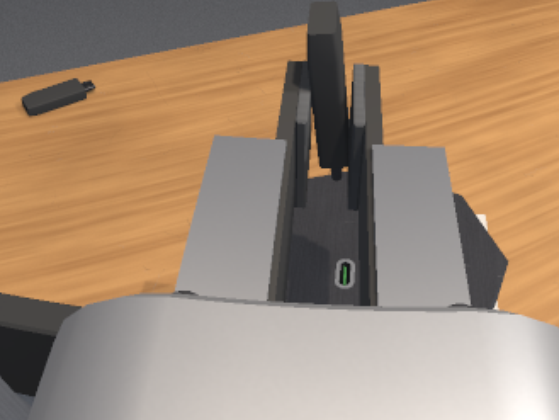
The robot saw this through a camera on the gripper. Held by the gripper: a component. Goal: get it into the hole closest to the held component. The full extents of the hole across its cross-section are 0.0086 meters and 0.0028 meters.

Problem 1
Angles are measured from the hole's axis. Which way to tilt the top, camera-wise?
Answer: Away from the camera.

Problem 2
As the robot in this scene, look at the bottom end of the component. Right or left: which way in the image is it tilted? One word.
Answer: right

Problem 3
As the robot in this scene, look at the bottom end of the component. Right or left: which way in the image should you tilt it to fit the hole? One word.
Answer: left

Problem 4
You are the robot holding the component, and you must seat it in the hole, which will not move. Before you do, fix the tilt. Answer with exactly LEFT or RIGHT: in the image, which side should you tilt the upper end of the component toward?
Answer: RIGHT

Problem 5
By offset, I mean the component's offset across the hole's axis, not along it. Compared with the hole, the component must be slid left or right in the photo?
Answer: Right

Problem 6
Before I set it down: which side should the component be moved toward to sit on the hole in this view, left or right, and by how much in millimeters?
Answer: Right, 3.6 millimeters

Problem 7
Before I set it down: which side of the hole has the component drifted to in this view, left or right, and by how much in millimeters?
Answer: Left, 3.6 millimeters
